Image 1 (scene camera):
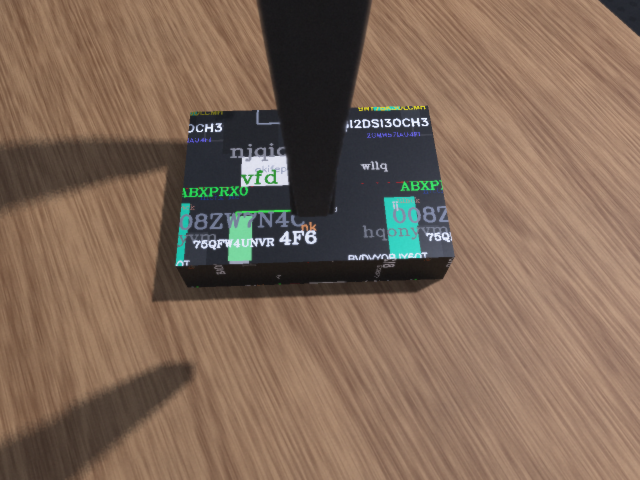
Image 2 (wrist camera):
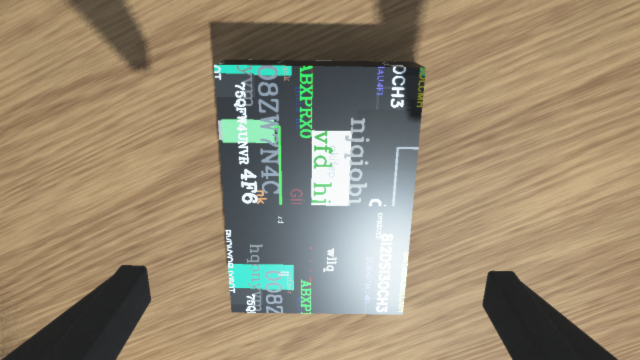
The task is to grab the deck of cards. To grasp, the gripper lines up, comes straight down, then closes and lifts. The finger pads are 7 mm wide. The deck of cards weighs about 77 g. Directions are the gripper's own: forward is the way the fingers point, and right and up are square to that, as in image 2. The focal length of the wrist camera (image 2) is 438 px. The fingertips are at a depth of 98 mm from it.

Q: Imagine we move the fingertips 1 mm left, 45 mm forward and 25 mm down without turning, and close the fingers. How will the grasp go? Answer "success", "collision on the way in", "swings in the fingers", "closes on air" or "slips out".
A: closes on air
